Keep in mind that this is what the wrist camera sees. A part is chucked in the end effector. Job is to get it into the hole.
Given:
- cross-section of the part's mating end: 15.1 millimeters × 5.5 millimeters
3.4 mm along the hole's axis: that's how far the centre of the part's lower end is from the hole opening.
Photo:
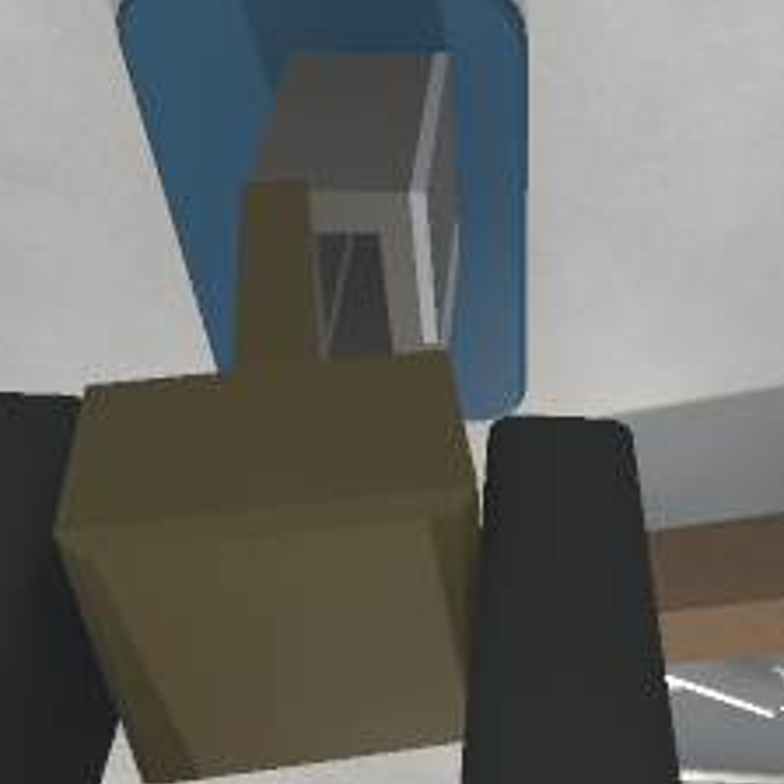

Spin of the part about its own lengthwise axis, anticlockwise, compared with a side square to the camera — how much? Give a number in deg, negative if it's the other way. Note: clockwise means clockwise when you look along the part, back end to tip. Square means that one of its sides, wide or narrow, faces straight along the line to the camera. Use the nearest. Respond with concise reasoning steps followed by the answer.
Across its tip, its midline runs from (263, 257) to (307, 254)
Square to the camera, that would run from (263, 256) to (307, 256)
So it's rolled about 6° anticlockwise
Answer: 6
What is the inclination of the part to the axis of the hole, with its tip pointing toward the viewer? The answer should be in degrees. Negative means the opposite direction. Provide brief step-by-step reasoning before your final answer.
Tip at (285, 256)
30 mm back along its center line: (291, 475)
If it were straight, that would be at (207, 534)
The difference has a component of 61.0 px toward the viewer
At about 8.44 px/mm, that's 61.0 / 8.44 = 7.2 mm
Its back end leans asin(7.2 / 30) = 14° that way, so its tip points away from the viewer
Answer: -14
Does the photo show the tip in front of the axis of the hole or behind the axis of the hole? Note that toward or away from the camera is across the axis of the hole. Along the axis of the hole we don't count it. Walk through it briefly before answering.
Tip at (285, 256), hole at (350, 301)
Gap along the axis ≈ 3.4 mm
Pushed straight in, it lands at (292, 231)
Its miss has a component of 52.1 px toward the viewer
Scale that way ≈ 8.02 px/mm
Offset = 52.1 / 8.02 = 6.5 mm
Answer: in front
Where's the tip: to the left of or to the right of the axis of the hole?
left
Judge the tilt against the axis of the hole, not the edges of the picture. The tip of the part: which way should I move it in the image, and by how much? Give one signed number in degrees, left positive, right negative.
-9°
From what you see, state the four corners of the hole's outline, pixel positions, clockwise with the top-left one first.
(301, 231), (378, 233), (394, 363), (326, 361)
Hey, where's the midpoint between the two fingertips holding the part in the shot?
(312, 505)
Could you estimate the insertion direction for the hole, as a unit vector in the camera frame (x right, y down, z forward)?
[0.06, -0.75, 0.65]
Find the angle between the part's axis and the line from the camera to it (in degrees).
29 degrees
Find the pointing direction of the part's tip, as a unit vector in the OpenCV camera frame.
[-0.16, -0.61, 0.78]
